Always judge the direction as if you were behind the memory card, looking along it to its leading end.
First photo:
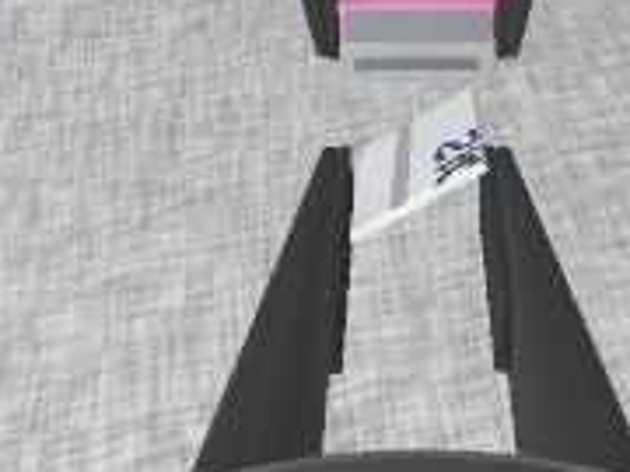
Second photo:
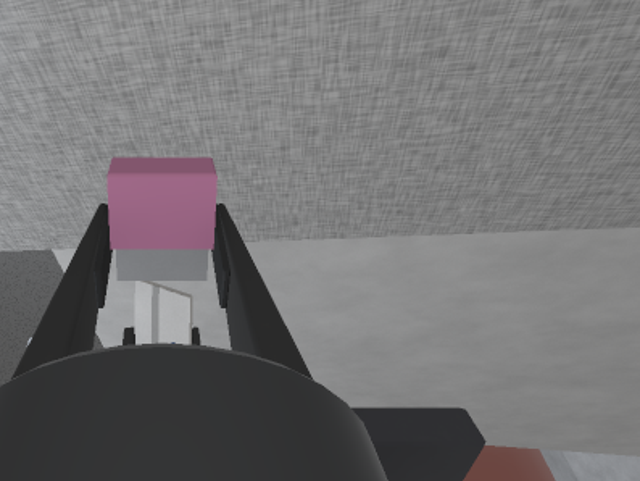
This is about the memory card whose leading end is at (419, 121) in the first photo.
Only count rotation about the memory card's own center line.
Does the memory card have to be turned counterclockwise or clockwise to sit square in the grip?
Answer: Clockwise

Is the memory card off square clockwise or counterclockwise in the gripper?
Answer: Counterclockwise

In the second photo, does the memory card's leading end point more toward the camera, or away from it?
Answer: Toward
